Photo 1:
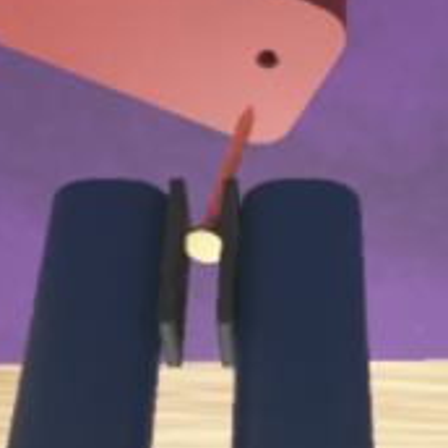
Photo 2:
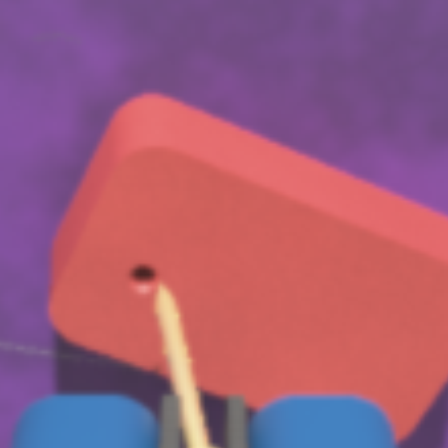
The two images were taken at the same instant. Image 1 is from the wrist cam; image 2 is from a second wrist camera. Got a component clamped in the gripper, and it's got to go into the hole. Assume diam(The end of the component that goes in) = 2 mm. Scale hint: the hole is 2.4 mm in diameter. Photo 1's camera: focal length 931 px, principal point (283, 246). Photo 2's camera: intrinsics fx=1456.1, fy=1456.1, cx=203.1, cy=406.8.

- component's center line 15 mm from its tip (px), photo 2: (183, 382)
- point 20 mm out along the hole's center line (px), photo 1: (254, 166)
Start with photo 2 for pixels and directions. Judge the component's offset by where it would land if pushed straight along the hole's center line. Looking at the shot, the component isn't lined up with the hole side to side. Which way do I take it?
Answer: Left
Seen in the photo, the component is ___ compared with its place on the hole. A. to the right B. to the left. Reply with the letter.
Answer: A
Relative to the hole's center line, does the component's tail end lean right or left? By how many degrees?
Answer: 5° right
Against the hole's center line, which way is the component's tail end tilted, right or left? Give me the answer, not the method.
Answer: right
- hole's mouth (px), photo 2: (143, 278)
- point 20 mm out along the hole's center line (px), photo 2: (150, 388)
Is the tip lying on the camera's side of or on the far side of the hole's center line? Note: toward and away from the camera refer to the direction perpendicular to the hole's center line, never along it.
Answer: camera's side
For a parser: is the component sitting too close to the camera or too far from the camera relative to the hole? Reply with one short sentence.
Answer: It is too close to the camera.
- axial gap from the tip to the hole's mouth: 6.0 mm
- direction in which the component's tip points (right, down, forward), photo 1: [0.16, -0.68, 0.72]
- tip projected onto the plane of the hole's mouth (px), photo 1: (255, 75)
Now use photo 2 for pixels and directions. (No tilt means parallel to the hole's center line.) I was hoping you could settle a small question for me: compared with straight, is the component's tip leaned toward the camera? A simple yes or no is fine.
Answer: Yes
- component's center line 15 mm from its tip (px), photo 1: (227, 177)
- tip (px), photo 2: (161, 284)
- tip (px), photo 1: (251, 105)
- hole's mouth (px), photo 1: (267, 58)
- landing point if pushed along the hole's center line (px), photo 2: (158, 254)
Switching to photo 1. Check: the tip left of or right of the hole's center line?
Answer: left
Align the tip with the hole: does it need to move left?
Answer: no
